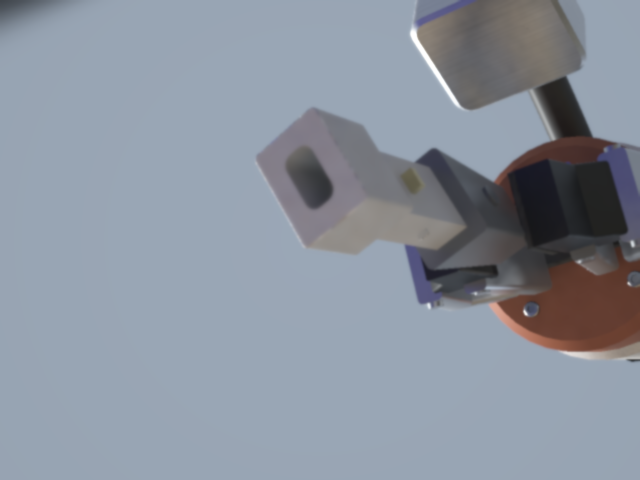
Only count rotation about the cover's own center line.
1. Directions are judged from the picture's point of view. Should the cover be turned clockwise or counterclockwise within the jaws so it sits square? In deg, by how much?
19° clockwise

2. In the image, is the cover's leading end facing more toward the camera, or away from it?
Toward
